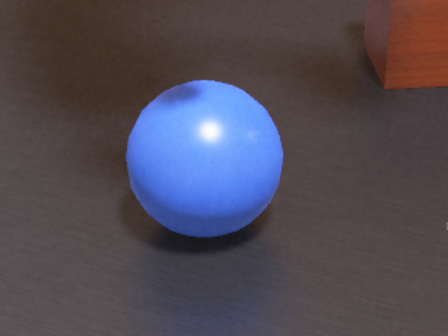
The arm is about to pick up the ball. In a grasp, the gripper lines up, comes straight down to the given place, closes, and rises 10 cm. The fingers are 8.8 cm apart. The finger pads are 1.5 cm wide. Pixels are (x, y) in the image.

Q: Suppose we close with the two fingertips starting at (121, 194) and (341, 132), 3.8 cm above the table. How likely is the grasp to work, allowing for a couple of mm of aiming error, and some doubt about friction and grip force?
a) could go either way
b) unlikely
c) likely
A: a
